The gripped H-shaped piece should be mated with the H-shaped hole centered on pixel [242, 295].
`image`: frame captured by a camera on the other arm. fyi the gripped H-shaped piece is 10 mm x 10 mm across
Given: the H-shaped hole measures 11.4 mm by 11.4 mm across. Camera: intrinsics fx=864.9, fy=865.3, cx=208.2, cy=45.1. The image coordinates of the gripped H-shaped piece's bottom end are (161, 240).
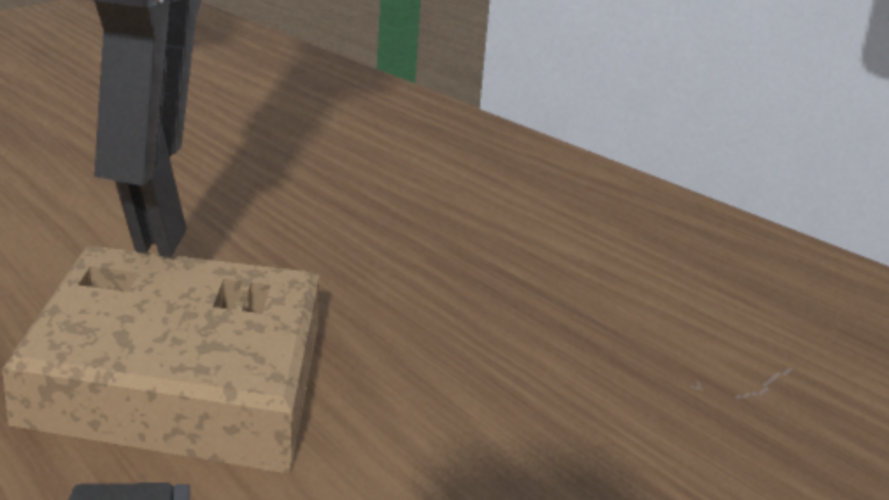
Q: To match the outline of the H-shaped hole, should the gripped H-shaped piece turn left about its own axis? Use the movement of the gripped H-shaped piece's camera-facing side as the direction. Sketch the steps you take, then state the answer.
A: Across its tip, its midline runs from (143, 237) to (179, 243)
Matched to the H-shaped hole, that would run from (142, 240) to (180, 241)
So it's rolled about 9° left
=> no

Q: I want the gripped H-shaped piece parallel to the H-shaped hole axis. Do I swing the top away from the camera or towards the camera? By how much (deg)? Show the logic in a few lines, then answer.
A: If it were straight, the gripped H-shaped piece would be seen about 59° from end-on
It's seen about 48° from end-on
Its top leans 59 - 48 = 11° towards the camera, so its tip points away from the camera
=> away, 11°

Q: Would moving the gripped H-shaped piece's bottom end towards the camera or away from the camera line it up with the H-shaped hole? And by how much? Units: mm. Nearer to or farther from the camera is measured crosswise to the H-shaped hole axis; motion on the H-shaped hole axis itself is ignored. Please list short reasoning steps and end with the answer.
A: Tip at (161, 240), H-shaped hole at (242, 295)
Gap along the axis ≈ 2.9 mm
Pushed straight in, it lands at (161, 250)
Its miss has a component of 46.7 px away from the camera
Scale that way ≈ 2.36 px/mm
Offset = 46.7 / 2.36 = 19.8 mm
=> towards, 19.8 mm

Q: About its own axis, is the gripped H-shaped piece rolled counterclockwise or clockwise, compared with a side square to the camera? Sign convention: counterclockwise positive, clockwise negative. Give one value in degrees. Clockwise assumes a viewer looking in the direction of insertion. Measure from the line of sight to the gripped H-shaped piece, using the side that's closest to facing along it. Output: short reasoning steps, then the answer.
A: Across its tip, its midline runs from (143, 237) to (179, 243)
Square to the camera, that would run from (141, 246) to (180, 234)
So it's rolled about 34° clockwise
=> -34

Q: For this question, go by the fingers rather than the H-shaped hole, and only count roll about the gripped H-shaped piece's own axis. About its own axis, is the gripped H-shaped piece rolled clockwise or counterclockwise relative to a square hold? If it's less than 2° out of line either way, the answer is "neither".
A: clockwise
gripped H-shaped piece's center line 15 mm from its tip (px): (149, 194)
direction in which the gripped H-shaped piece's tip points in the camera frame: [0.17, 0.85, 0.50]
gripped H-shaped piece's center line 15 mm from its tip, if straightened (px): (159, 186)
